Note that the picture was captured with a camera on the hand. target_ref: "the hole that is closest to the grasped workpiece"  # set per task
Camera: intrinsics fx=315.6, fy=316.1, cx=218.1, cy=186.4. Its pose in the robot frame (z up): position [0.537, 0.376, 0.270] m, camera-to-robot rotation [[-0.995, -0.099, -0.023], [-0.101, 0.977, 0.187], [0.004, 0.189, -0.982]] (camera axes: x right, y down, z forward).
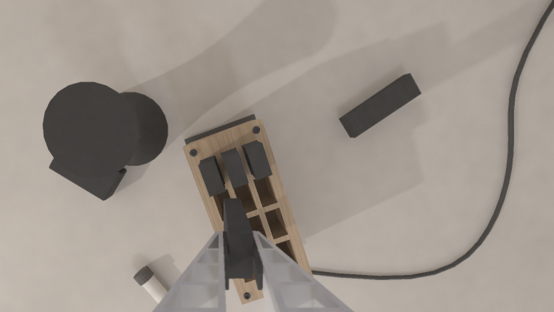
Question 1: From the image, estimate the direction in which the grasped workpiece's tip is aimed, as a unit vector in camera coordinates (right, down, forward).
[-0.02, -0.19, 0.98]
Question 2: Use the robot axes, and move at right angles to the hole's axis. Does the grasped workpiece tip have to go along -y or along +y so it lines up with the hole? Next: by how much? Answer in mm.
+y, 1.1 mm
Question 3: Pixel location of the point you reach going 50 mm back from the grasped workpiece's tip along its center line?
(238, 245)
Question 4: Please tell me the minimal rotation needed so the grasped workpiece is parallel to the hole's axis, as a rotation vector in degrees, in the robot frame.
[0, 1, 0]
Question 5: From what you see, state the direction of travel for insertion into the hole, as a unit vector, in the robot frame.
[0.00, 0.00, -1.00]
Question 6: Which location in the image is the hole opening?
(224, 205)
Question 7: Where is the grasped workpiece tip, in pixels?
(231, 214)
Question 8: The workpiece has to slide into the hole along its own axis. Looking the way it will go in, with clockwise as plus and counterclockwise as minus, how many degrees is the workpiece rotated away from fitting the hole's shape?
+19.8°
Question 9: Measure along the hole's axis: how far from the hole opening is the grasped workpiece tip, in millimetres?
Unclear from nearly end-on: probably 4 to 26 mm. A side view would help.
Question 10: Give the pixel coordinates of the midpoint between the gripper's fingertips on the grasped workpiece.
(237, 240)
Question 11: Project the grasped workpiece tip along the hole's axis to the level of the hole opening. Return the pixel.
(230, 204)
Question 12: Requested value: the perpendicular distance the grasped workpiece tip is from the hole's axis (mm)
3.7 mm
